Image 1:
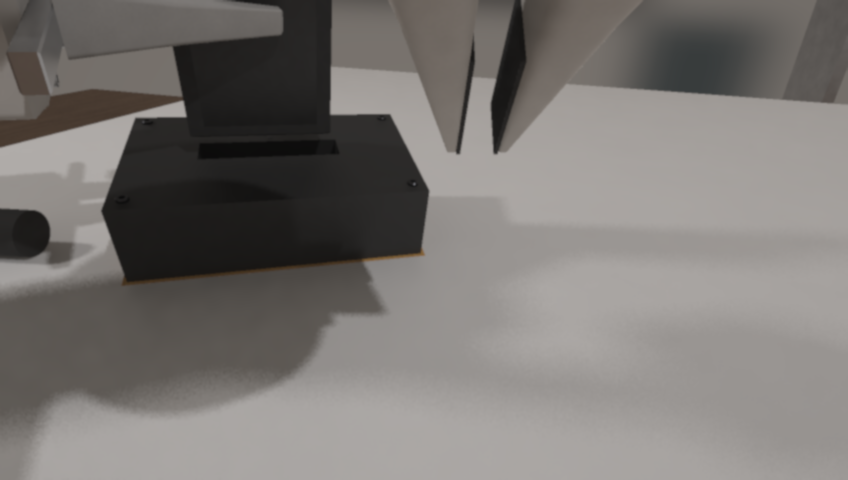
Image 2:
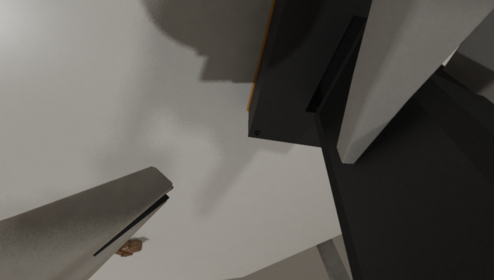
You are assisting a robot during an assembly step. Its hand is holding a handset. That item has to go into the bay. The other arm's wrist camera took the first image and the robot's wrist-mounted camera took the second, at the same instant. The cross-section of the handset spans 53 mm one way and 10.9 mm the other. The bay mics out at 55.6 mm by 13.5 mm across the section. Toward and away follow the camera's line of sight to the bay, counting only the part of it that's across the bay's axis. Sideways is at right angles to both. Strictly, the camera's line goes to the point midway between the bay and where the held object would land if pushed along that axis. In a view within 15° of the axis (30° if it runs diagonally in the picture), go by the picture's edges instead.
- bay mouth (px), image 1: [270, 148]
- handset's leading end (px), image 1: [262, 129]
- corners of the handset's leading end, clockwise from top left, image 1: [194, 125], [324, 123], [327, 133], [193, 137]
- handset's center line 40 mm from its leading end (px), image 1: [253, 29]
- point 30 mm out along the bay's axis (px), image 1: [264, 78]
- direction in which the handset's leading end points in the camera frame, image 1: [-0.14, 0.74, 0.66]
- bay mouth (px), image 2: [336, 74]
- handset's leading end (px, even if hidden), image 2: [344, 78]
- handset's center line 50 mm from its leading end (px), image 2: [382, 152]
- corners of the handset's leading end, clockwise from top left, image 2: [366, 22], [385, 26], [329, 116], [315, 114]
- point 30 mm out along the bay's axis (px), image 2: [356, 107]
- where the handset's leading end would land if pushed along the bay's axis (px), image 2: [339, 70]
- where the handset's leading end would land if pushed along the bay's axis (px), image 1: [264, 148]
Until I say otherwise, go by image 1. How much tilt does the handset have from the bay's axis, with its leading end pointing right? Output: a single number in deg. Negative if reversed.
-1
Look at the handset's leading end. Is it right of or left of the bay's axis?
left
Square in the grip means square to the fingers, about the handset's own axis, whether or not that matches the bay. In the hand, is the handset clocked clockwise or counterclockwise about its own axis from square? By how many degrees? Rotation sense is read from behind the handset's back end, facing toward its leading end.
clockwise, 8°
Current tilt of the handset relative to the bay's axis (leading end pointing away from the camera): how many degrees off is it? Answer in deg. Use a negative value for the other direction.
3
